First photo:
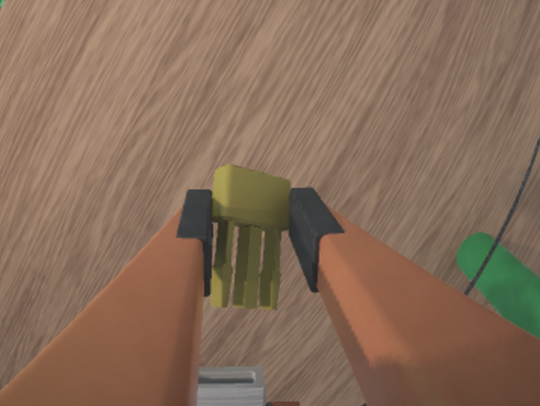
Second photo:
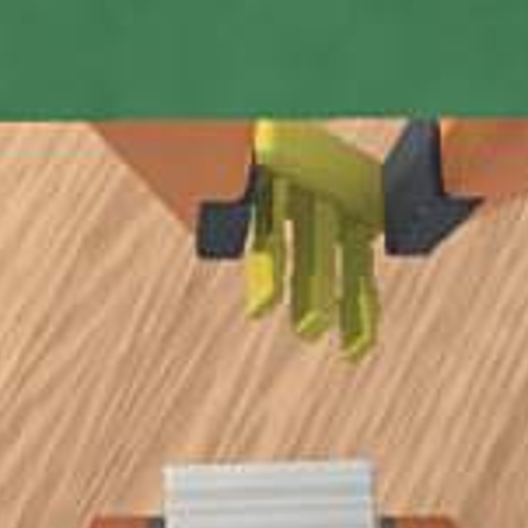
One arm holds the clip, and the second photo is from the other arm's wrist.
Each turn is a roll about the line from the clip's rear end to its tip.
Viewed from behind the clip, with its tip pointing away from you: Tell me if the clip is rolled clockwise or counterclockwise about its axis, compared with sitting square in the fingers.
counterclockwise

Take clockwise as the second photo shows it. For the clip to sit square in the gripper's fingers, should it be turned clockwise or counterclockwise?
counterclockwise

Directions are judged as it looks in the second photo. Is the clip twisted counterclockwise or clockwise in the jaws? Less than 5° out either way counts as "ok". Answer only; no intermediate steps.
clockwise
